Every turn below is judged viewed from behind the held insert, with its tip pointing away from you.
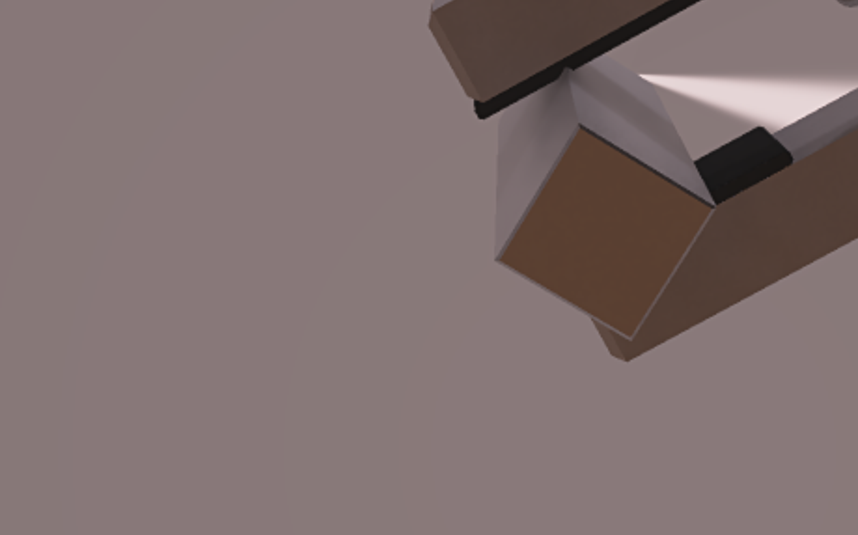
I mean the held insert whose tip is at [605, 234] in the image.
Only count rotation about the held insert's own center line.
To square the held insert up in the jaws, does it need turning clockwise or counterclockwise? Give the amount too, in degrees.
Counterclockwise, 30.2 degrees
